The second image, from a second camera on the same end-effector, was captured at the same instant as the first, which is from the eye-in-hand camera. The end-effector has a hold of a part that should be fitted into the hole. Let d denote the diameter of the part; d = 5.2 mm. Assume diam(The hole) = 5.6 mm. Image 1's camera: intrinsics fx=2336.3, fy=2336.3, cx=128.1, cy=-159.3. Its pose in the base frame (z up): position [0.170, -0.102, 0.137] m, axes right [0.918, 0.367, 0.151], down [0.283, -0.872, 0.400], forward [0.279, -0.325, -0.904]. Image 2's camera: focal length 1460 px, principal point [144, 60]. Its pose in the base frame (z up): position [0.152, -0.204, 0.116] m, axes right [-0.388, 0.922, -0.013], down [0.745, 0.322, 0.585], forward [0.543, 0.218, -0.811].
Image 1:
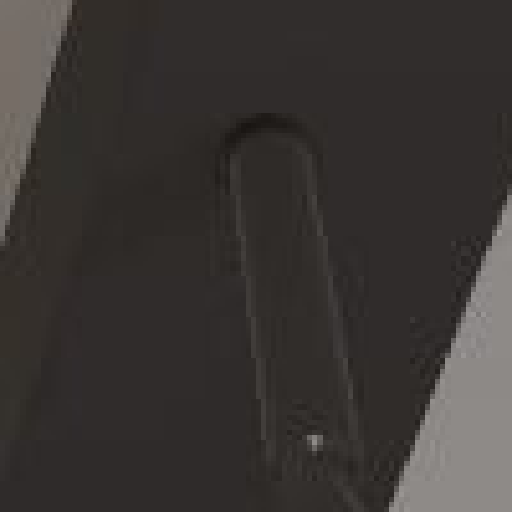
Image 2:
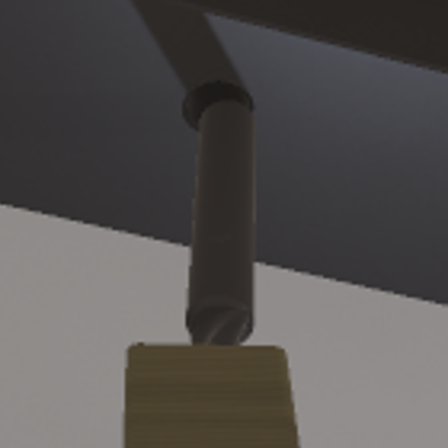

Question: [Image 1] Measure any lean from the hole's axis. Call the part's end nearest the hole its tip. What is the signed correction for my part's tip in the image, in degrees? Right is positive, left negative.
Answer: -7°
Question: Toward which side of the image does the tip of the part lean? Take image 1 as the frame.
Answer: Right
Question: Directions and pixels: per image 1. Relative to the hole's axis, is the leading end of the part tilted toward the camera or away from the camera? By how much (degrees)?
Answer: Toward, 1°
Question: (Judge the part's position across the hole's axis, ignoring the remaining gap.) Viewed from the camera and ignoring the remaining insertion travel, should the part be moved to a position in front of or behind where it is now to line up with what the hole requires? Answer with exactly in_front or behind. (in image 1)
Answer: behind
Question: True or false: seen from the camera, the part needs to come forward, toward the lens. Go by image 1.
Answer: False
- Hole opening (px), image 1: [262, 154]
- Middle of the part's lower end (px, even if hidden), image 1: [269, 159]
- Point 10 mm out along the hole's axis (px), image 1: [295, 239]
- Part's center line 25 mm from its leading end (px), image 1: [309, 421]
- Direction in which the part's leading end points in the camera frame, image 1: [-0.04, -0.46, 0.89]
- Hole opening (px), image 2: [217, 108]
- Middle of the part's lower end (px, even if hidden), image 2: [227, 121]
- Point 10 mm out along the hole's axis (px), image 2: [221, 178]
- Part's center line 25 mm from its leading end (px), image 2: [221, 290]
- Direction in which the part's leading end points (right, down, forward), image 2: [0.07, -0.48, 0.87]
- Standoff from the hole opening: 2.0 mm
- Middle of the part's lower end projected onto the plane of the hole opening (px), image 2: [227, 108]
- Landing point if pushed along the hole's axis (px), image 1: [262, 143]
